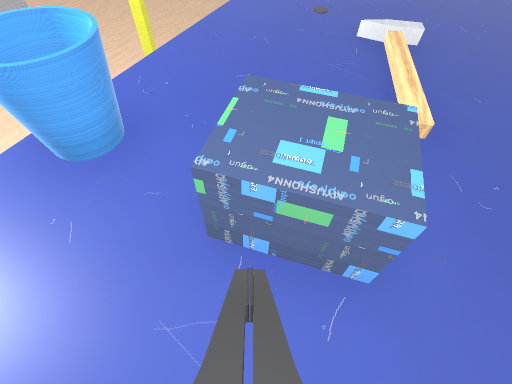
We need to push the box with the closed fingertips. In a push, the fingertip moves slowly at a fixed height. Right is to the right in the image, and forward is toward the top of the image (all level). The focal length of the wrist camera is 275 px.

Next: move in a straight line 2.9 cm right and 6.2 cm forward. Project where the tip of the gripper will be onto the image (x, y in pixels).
(303, 167)

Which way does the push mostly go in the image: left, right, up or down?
up

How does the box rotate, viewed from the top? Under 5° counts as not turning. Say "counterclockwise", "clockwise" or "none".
none

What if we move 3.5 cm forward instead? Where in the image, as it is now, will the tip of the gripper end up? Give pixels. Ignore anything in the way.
(250, 206)

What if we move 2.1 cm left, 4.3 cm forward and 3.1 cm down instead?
(216, 224)

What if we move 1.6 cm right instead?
(287, 275)
